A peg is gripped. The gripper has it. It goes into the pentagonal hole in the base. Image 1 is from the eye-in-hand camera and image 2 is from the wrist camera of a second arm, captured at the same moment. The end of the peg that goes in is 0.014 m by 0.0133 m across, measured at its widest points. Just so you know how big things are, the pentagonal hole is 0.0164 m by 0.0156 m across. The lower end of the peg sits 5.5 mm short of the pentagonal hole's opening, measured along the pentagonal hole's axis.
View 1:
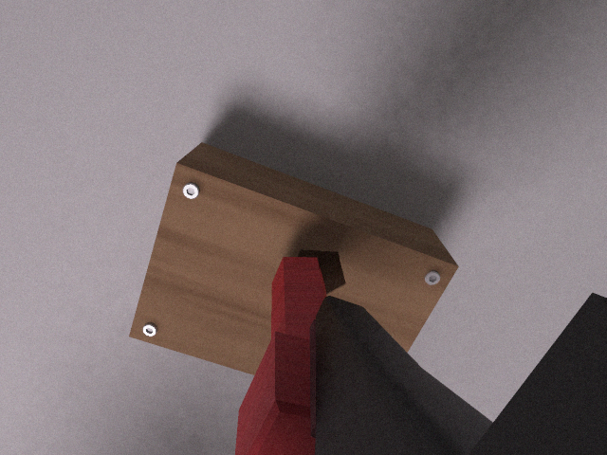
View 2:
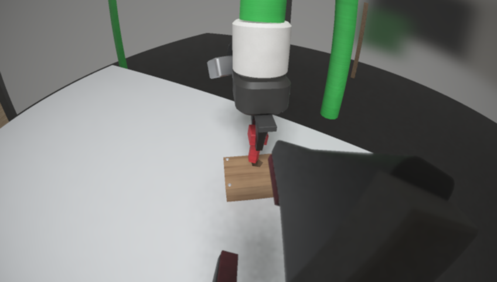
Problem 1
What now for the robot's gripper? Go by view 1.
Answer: Tilt the peg's rear end 4° left and 6° to the near side, pivoting on its tip. Move the peg 5.1 mm right and 2.8 mm to the far side. Then push it straight in.
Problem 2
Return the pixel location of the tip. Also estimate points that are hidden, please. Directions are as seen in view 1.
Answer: (298, 274)
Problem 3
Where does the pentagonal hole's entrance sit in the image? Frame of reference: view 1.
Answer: (317, 273)
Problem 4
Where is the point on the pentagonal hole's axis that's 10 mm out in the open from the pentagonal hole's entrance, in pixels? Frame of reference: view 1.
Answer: (318, 292)
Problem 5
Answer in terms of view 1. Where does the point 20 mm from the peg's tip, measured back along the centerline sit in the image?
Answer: (303, 325)
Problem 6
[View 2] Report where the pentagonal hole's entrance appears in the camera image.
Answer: (256, 162)
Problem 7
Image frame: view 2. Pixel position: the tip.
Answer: (252, 159)
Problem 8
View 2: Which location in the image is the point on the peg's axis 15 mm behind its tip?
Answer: (254, 151)
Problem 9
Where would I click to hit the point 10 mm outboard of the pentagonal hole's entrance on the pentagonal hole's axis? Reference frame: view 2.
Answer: (257, 157)
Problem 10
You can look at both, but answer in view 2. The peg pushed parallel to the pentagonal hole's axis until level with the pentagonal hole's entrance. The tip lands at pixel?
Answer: (252, 162)
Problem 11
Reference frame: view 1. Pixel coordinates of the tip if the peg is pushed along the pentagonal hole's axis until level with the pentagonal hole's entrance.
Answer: (299, 264)
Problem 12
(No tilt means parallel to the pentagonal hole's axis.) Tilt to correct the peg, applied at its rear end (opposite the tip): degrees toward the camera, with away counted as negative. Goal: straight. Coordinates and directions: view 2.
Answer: -2°
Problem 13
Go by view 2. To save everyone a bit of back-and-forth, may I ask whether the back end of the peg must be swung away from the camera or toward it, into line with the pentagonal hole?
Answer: Away
